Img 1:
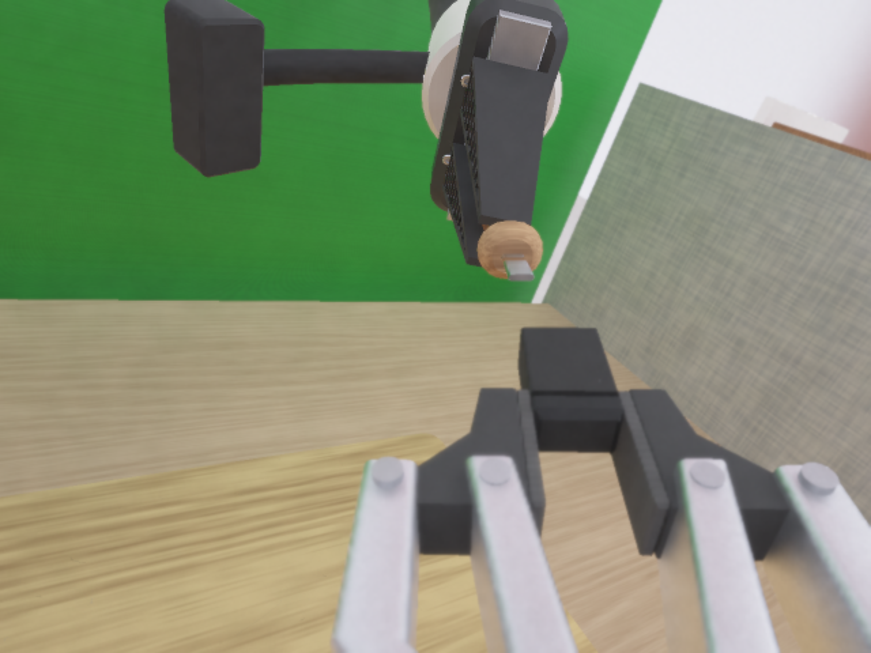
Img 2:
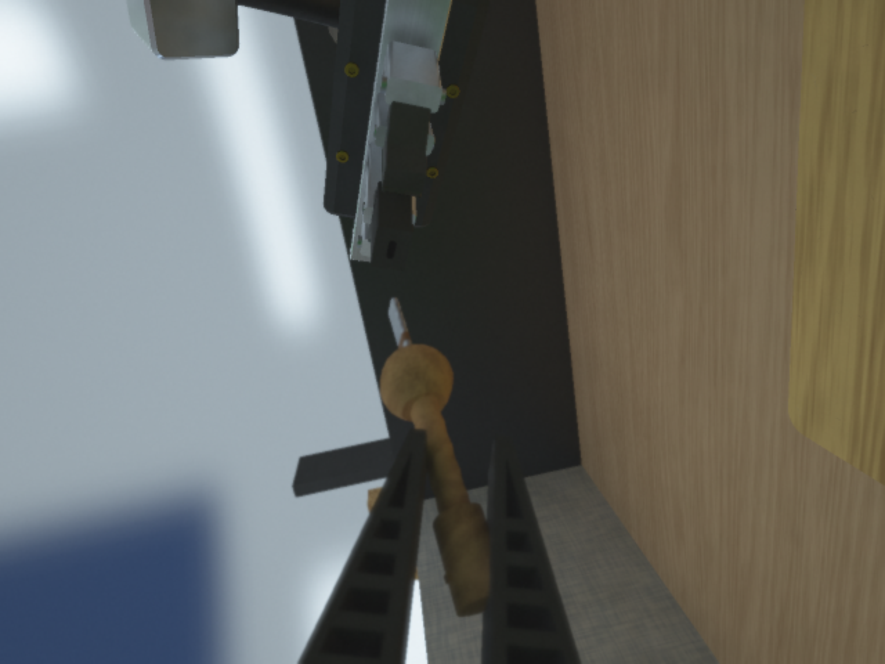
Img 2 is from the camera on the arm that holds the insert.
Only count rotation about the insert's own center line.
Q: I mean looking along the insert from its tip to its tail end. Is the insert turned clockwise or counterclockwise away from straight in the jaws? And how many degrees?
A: 13 degrees counterclockwise

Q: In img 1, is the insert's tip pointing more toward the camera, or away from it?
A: toward
